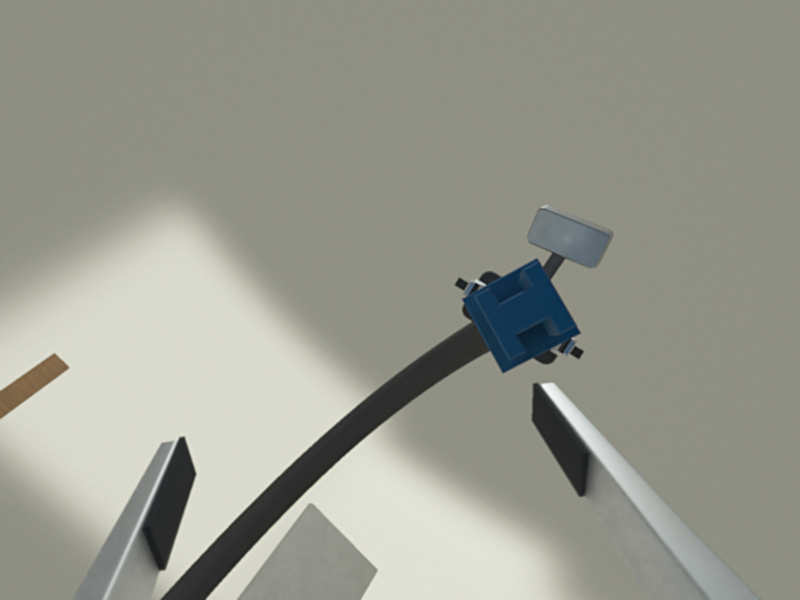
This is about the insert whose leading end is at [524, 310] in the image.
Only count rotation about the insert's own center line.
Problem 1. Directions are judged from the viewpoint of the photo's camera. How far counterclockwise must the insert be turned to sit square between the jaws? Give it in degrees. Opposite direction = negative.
30
